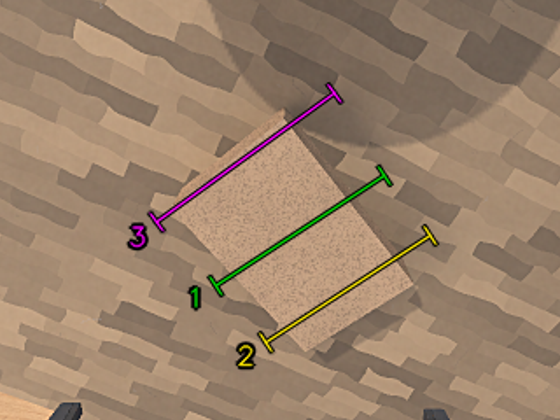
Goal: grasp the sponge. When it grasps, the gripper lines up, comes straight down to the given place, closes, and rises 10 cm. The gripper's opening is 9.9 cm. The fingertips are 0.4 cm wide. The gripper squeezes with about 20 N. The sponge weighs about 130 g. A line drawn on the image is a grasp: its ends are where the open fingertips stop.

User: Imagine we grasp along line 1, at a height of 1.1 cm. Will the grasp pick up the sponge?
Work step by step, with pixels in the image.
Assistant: Open fingertips: (215, 285) and (384, 175)
Way in: clear.
The fingers overlap it by 1.6 cm from their tips.
Width at the pads: 6.3 cm
Once gripped, the pads press on it head-on.
Weight: about 130 g
Center of mass: (295, 235), 0.1 cm horizontally from the middle of where it's gripped
The pads can hold that.
Answer: Yes
